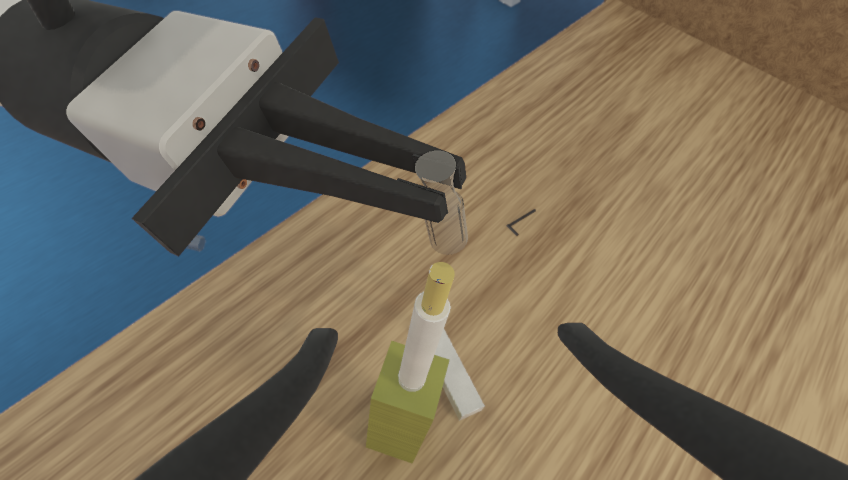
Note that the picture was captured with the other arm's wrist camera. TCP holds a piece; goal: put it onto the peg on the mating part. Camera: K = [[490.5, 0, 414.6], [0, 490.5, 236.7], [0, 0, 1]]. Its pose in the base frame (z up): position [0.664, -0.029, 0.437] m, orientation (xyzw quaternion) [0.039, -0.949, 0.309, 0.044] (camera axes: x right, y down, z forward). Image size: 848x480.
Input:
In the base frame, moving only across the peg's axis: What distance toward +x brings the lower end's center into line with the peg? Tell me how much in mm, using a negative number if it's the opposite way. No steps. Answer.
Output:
-0.2
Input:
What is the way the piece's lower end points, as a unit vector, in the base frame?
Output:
[-0.26, -0.07, -0.96]
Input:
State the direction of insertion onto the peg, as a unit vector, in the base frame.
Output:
[0.00, 0.00, -1.00]
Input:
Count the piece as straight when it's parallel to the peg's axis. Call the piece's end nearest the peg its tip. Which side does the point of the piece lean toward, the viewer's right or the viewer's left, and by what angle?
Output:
The viewer's right, 13.7°
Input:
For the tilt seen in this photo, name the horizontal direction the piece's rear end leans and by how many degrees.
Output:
Left, 13.7°
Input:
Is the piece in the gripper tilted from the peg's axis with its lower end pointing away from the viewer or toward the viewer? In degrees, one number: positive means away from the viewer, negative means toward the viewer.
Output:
7.3
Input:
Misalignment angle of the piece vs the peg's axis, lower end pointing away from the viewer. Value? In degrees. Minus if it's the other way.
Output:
7.3
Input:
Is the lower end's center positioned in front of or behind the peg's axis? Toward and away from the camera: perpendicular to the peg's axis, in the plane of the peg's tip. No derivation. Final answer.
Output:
Behind
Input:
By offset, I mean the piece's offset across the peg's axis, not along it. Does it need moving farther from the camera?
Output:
No.
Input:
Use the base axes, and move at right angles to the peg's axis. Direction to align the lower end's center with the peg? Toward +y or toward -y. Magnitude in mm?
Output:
4.4 mm +y
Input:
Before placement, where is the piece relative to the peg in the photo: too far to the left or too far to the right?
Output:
It's too far to the left.
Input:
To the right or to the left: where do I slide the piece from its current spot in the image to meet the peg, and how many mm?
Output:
To the right, 1.2 mm
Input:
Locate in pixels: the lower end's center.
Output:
(448, 238)
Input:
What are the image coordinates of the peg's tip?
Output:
(442, 272)
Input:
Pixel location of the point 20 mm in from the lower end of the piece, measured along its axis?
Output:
(443, 210)
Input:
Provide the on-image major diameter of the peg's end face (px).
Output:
26
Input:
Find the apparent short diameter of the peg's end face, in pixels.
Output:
21
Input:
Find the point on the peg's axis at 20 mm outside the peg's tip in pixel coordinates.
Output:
(449, 246)
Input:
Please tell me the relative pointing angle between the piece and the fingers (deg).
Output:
90.0
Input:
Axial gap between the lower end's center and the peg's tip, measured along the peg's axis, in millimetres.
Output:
19.4 mm
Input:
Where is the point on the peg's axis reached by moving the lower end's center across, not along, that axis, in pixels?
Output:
(449, 247)
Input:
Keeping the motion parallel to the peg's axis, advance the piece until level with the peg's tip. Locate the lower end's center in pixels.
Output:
(441, 264)
